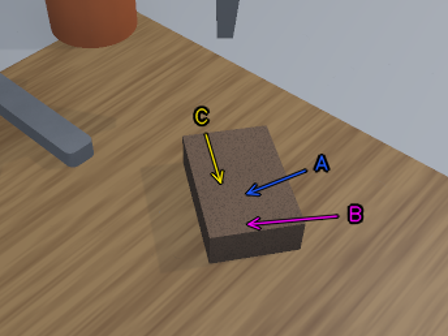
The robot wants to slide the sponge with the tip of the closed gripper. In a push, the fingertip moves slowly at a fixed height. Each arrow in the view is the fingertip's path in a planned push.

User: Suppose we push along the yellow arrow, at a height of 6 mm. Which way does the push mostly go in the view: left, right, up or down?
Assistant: down

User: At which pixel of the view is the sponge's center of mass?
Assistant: [239, 190]

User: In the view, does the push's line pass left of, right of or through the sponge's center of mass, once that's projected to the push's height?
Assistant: Left of it

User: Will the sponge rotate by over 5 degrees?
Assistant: Yes.
